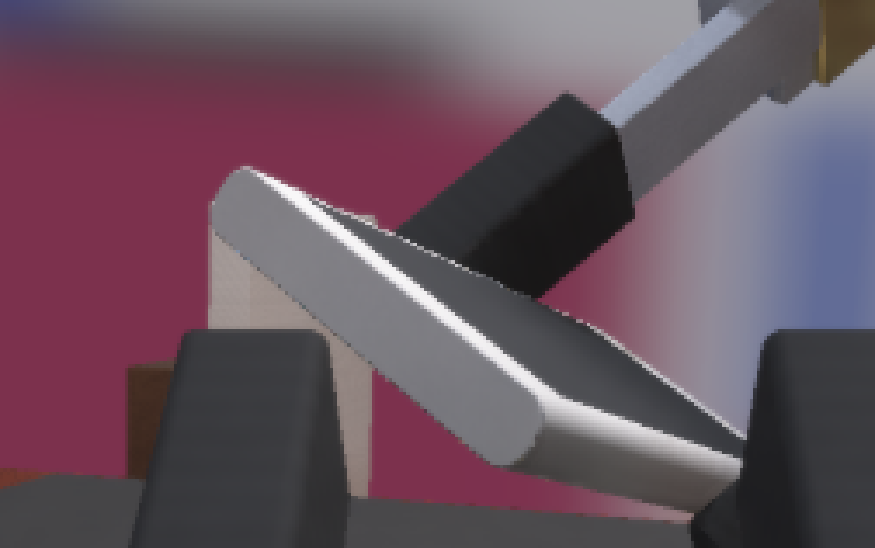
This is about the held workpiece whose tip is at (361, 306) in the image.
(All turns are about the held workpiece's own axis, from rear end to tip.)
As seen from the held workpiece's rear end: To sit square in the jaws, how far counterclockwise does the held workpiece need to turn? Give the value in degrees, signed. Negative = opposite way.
4
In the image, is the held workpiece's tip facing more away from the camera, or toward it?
Toward
